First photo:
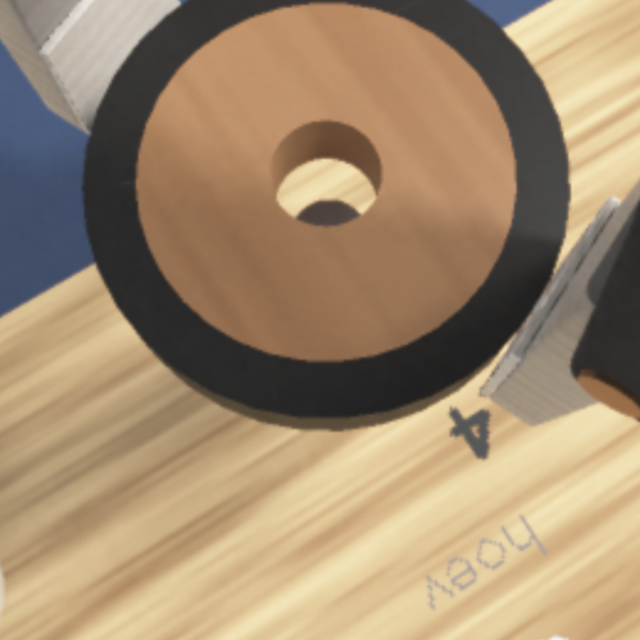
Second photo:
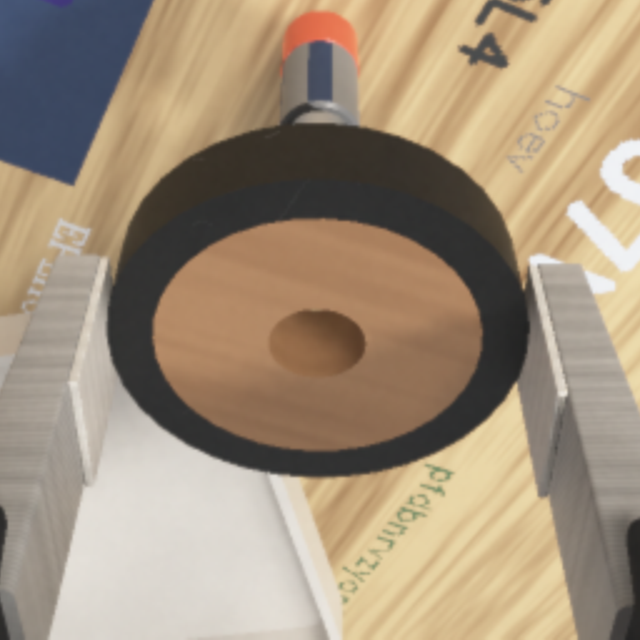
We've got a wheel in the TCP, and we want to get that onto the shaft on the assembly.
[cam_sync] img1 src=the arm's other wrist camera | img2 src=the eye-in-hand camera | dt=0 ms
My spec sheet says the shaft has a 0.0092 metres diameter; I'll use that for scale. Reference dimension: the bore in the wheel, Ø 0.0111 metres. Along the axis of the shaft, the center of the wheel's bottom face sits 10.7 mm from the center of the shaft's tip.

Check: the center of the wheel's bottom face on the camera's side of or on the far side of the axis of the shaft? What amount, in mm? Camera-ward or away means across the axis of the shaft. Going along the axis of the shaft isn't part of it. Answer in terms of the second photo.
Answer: 0.3 mm to the far side
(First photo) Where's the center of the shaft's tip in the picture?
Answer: (329, 235)
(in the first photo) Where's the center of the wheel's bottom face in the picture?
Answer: (326, 207)
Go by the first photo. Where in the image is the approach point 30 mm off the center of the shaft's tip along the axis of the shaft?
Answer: (327, 135)
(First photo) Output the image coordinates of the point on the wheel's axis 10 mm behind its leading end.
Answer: (325, 174)
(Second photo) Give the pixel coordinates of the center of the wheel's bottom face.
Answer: (317, 277)
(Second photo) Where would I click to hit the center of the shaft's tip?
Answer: (318, 217)
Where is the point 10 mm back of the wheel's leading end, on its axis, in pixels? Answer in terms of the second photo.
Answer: (317, 340)
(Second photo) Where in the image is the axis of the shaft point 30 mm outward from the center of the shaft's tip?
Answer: (317, 405)
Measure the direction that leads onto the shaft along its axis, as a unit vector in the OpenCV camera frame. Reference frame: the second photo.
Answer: [0.02, -0.52, 0.85]
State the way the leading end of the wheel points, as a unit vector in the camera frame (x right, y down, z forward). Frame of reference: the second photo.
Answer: [0.02, -0.53, 0.85]
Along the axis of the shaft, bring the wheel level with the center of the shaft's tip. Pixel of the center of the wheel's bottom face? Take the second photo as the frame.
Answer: (317, 219)
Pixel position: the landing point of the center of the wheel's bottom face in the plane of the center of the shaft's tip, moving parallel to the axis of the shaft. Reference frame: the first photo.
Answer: (326, 237)
